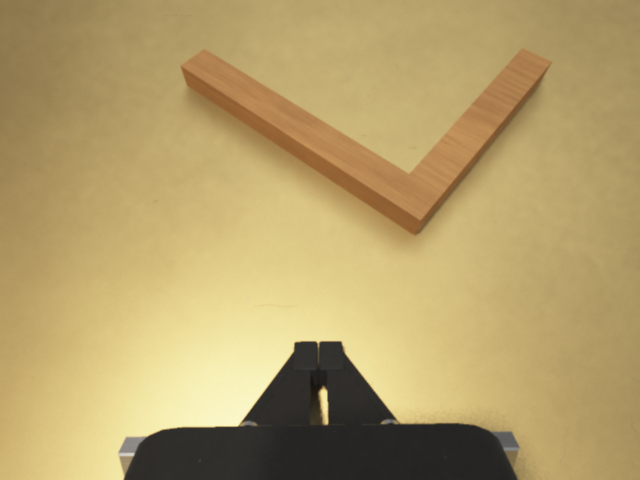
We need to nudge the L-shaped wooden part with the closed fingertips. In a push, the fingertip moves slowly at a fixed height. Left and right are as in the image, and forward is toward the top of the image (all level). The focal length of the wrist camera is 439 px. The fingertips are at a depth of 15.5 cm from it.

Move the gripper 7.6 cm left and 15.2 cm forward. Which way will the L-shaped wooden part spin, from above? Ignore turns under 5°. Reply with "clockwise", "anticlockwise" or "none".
none

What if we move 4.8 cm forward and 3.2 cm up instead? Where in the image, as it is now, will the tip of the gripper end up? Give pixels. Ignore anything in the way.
[318, 182]
